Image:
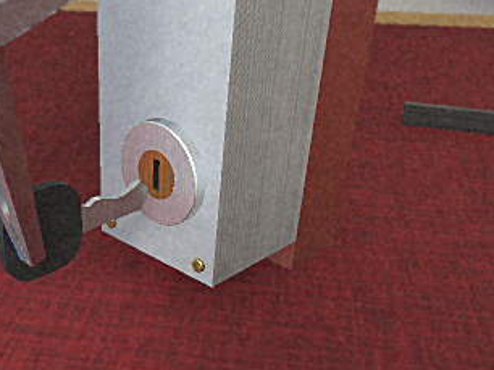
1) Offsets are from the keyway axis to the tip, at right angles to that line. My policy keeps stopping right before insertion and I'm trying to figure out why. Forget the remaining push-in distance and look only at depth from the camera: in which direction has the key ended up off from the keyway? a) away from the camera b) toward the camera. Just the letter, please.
b
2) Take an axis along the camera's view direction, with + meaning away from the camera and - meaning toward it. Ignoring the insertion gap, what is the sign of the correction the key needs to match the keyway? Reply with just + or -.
+
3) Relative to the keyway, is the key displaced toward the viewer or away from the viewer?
Toward the viewer
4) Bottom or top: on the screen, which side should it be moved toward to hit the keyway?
top
